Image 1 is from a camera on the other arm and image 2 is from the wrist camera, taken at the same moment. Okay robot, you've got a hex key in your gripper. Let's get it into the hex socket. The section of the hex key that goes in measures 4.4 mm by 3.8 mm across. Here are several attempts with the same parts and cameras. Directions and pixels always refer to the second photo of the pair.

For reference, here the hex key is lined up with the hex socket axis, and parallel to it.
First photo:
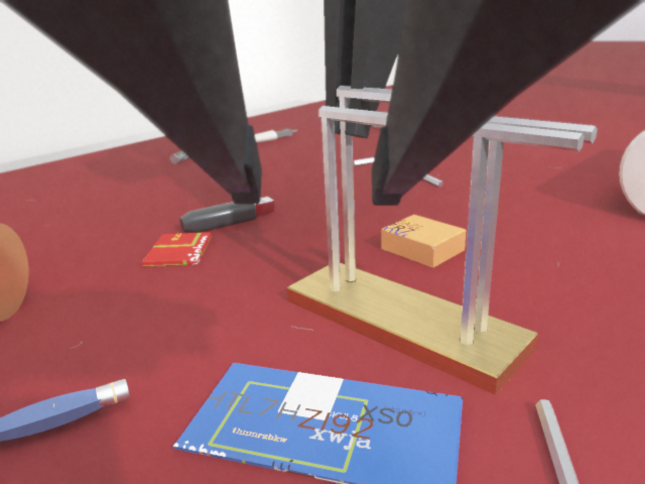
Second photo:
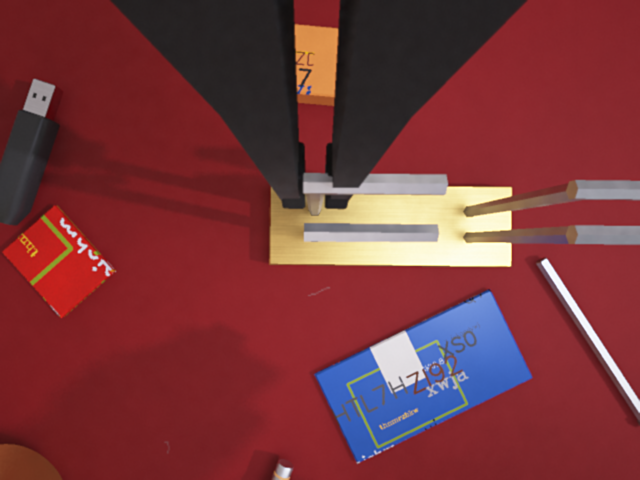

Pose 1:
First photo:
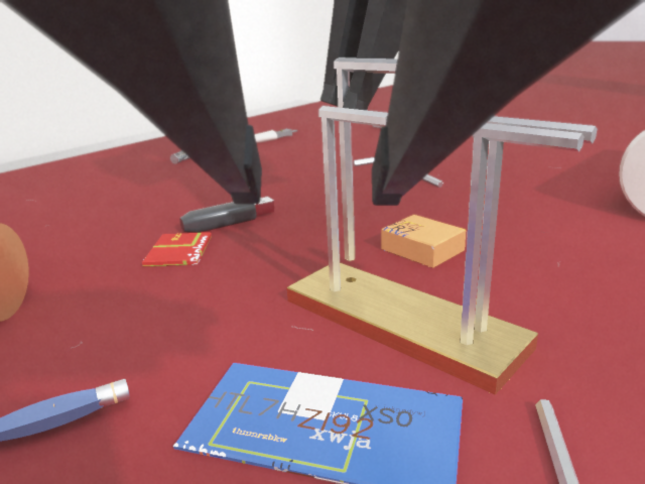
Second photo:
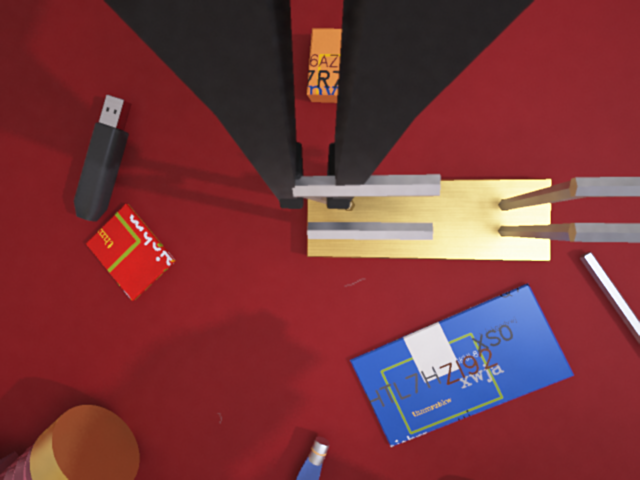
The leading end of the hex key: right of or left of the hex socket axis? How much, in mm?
0.0 mm
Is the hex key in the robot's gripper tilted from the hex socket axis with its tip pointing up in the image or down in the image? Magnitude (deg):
up, 1°
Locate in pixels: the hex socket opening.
(349, 205)
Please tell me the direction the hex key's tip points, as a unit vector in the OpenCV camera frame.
[0.17, -0.03, 0.99]

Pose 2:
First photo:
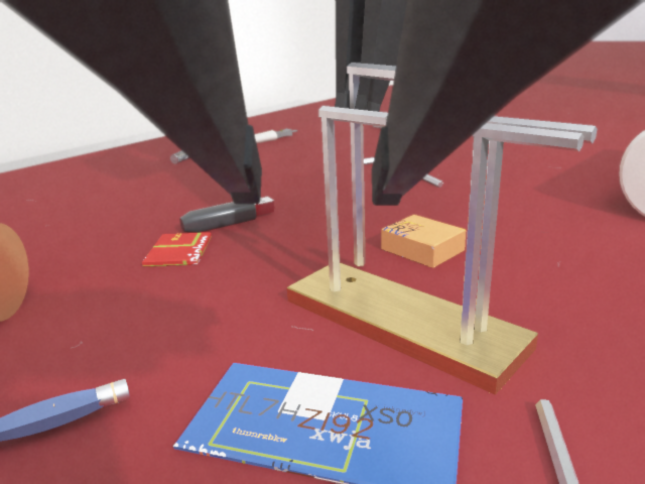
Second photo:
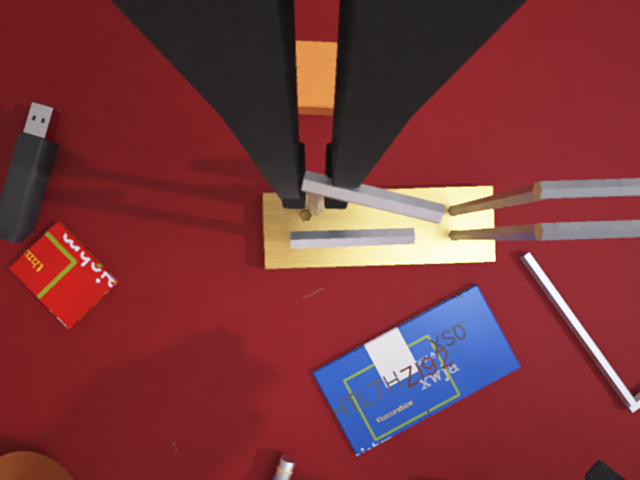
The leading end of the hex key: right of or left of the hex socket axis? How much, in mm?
right, 3.8 mm
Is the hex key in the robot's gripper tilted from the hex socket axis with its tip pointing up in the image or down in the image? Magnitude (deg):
0°
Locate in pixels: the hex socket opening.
(305, 215)
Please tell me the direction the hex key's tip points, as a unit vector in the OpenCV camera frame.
[-0.01, 0.01, 1.00]

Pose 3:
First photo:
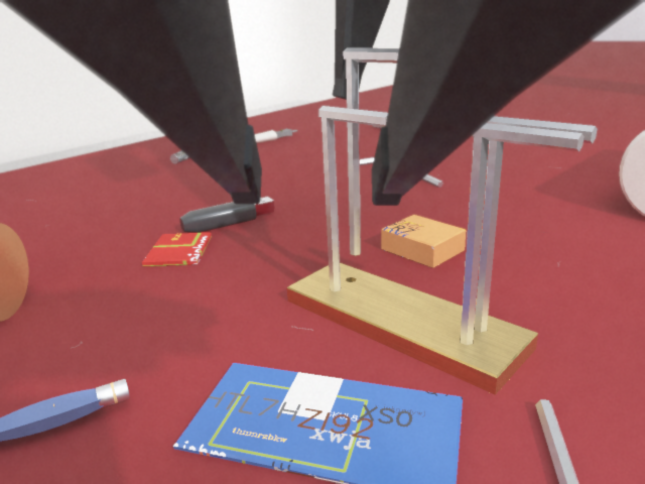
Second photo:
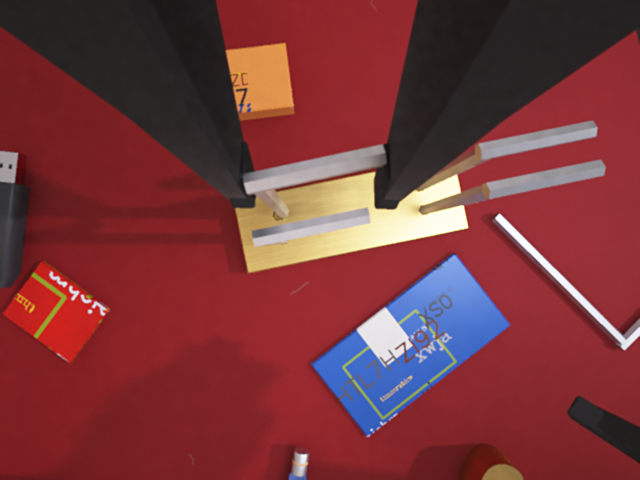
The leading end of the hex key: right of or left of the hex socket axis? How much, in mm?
right, 2.7 mm
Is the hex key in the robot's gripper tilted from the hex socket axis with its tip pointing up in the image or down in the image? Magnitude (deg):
down, 1°
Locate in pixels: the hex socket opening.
(278, 215)
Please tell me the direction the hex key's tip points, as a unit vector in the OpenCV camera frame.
[-0.01, 0.01, 1.00]

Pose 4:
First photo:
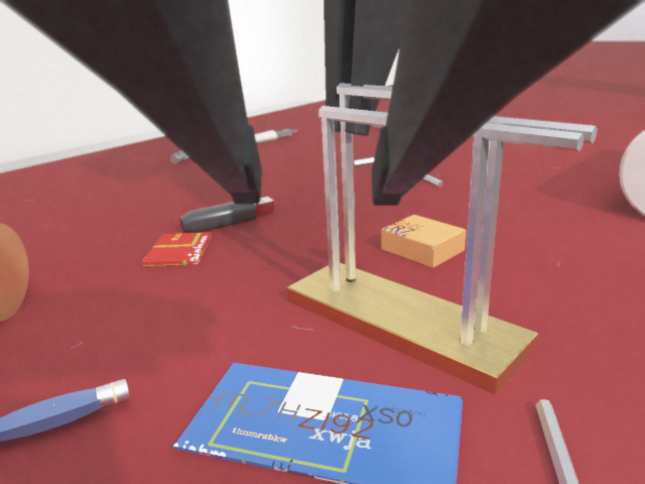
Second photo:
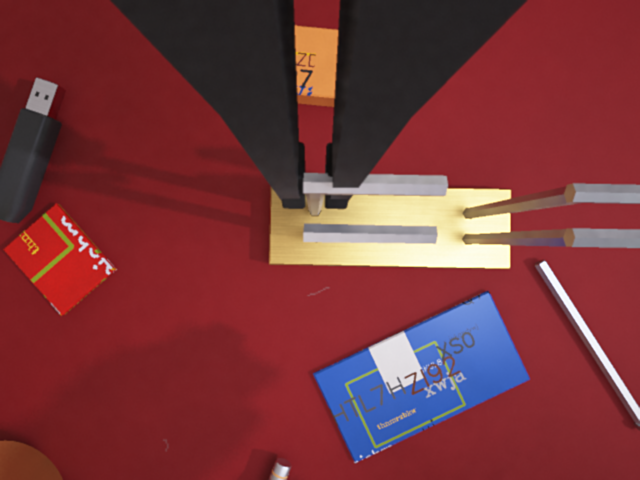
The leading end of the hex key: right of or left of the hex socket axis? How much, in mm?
0.0 mm
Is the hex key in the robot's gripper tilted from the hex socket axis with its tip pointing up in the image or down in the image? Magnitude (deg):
0°
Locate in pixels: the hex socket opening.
(314, 210)
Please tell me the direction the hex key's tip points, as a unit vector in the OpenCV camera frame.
[-0.01, 0.00, 1.00]

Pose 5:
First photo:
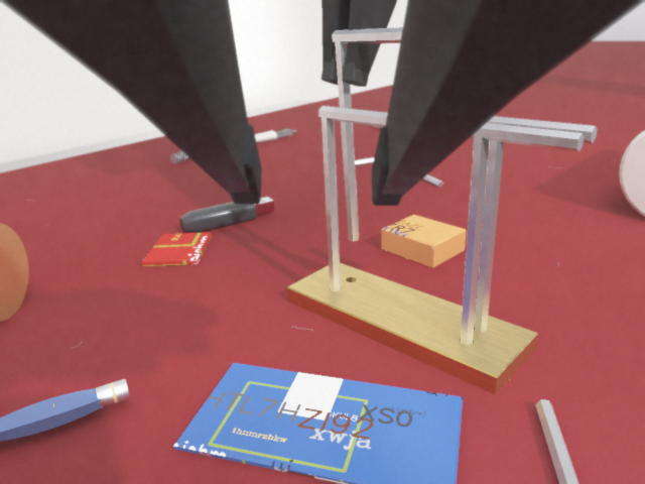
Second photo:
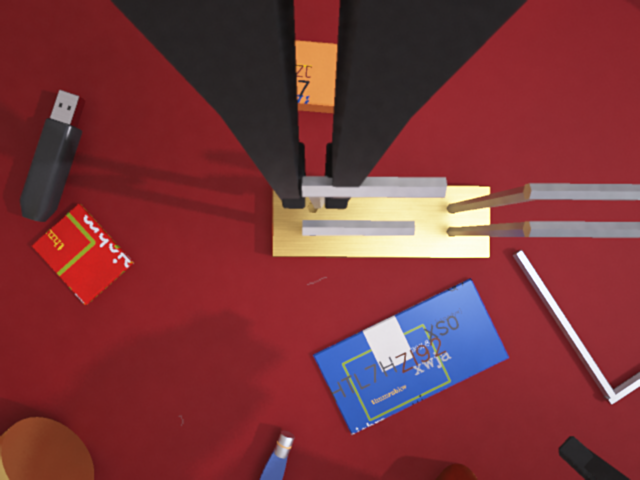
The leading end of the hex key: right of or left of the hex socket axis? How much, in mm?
right, 1.9 mm
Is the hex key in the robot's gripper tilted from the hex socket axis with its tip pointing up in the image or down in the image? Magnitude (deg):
up, 2°
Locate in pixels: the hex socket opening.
(312, 207)
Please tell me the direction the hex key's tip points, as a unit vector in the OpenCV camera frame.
[0.01, -0.04, 1.00]
